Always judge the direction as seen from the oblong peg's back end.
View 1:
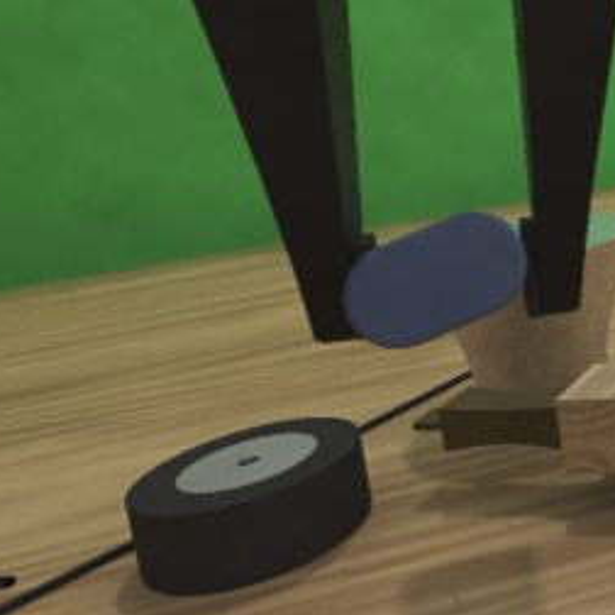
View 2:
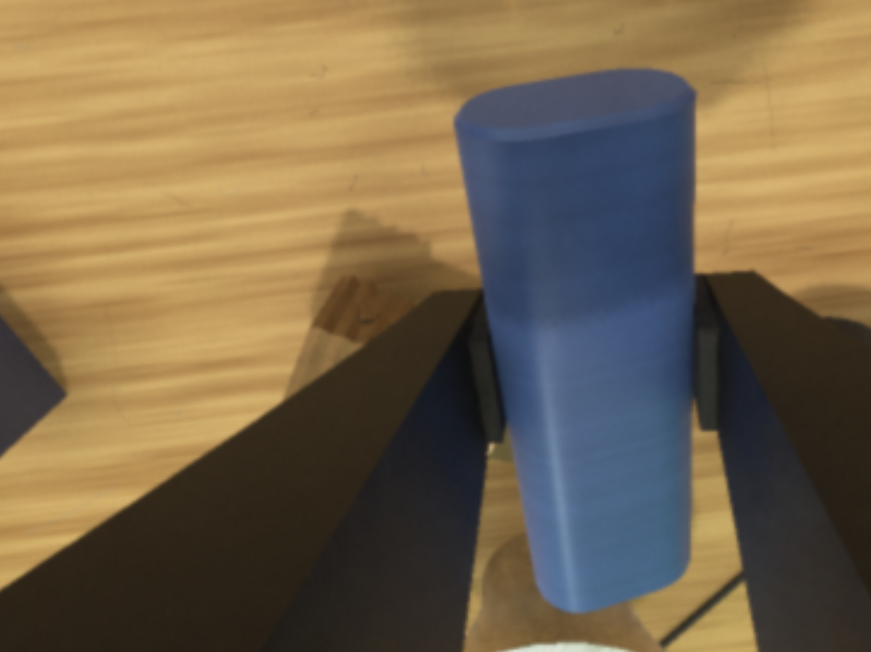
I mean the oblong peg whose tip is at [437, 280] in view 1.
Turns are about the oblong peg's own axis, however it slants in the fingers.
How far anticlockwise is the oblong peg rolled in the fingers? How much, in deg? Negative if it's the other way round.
-17.1

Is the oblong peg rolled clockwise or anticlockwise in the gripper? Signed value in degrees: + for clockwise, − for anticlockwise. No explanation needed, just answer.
+17.1

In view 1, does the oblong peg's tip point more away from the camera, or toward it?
toward
